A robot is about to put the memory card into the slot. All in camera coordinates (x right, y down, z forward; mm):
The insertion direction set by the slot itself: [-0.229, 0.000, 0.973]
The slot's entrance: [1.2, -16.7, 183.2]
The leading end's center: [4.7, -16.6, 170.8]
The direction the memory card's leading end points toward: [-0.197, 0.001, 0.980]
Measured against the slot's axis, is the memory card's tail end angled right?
No
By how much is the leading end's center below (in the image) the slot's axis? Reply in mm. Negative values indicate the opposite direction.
0
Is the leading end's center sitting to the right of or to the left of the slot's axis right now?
Right
